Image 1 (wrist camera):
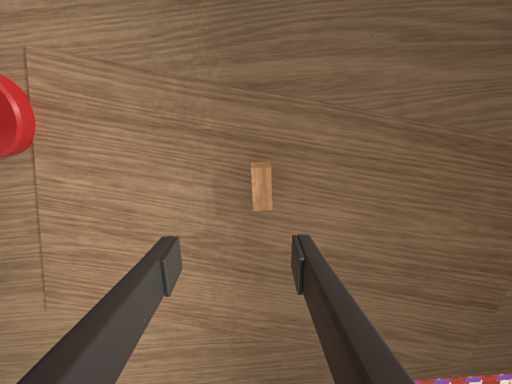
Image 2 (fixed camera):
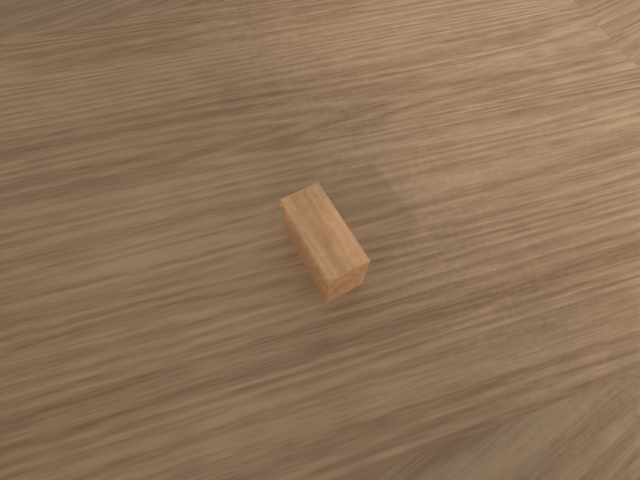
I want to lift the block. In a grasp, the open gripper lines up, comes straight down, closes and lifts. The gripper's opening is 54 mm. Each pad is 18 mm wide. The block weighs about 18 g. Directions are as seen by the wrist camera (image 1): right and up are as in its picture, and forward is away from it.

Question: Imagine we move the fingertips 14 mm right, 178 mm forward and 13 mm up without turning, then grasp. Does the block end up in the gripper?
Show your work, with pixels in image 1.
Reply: Open fingertips: [236, 206] and [282, 205]
Their height above the table: 7 mm
Way in: clear.
The fingers overlap it by 24 mm from their tips.
Width at the pads: 20 mm
Once gripped, the pads press on it head-on.
Weight: about 18 g
Center of mass: [261, 185], 23 mm horizontally from the middle of where it's gripped
The pads can hold that.
Answer: Yes
